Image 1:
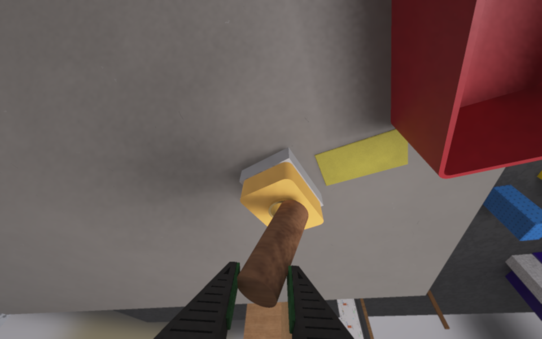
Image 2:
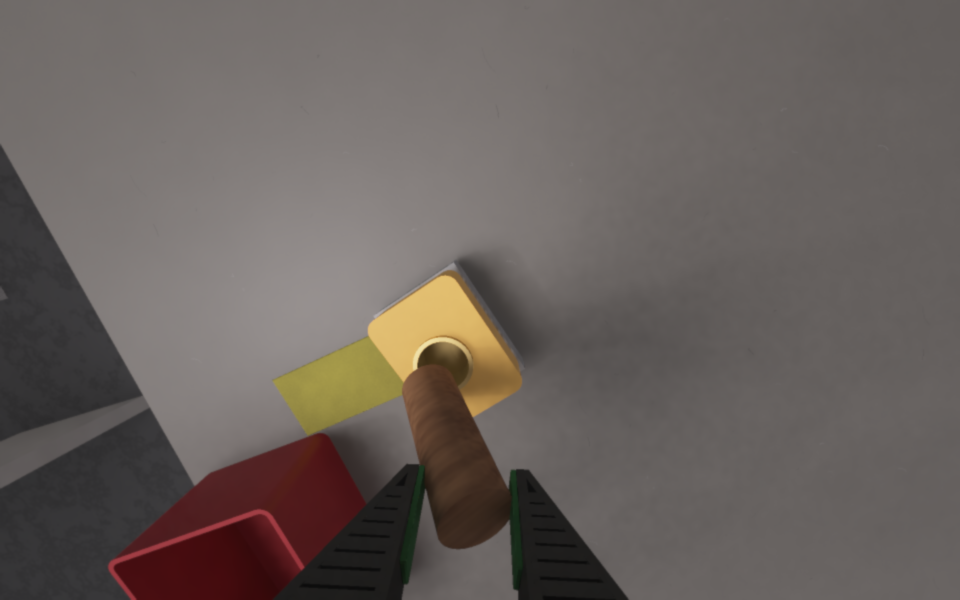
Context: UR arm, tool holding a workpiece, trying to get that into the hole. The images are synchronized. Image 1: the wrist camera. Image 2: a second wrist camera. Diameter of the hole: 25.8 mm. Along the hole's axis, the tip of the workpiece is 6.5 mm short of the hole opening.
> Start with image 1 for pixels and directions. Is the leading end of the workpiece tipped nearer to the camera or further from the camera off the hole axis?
further
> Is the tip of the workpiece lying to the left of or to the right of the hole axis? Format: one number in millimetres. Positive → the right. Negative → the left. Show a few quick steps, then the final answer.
Leading end at (293, 212), hole at (285, 211)
Gap along the axis ≈ 6.5 mm
Pushed straight in, it lands at (293, 206)
Its miss has a component of 8.3 px to the right
Scale that way ≈ 1.15 px/mm
Offset = 8.3 / 1.15 = 7.2 mm
Final answer: 7.2
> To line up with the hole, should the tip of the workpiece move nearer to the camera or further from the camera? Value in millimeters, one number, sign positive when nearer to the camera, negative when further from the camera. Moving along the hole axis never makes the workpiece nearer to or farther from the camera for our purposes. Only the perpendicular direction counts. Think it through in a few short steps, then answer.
Image 1: leading end at (293, 212), hole at (285, 211)
Image 2: leading end at (428, 387), hole at (443, 366)
Let g be the gap along the axis, d the offset away from image 1's camera, and s the offset to the right in image 1
s ≈ 7.2 mm
In image 1 it looks 0.7 mm out along the axis: 0.8 g + 0.6 d - 0.02 s = 0.7
In image 2 it looks 11.3 mm out along the axis: 0.41 g - 0.84 d + 0.35 s = 11.3
Solving: g = 6.5 mm, d = -7.3 mm
Final answer: -7.3
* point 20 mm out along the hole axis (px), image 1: (285, 232)
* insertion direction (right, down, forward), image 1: [0.04, -0.65, 0.76]
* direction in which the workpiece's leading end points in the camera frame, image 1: [0.40, -0.45, 0.80]
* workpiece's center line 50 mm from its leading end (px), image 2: (459, 470)
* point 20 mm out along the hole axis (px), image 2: (437, 384)
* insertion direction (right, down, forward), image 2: [0.02, -0.22, 0.98]
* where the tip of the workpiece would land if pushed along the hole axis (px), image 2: (430, 381)
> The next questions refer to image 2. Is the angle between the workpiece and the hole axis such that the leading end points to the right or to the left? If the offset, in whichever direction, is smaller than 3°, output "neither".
left
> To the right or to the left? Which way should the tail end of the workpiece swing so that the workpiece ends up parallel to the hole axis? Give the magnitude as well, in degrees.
left, 24°
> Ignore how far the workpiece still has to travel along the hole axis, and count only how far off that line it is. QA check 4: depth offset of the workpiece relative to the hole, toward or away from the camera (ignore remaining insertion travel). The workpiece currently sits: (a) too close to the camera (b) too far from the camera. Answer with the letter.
b
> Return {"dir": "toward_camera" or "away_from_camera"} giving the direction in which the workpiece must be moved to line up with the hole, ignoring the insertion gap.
{"dir": "toward_camera"}
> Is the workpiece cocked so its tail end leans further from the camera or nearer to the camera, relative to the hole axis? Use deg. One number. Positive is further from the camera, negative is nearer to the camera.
4
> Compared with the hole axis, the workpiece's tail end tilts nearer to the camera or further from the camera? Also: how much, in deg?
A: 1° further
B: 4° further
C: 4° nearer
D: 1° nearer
B
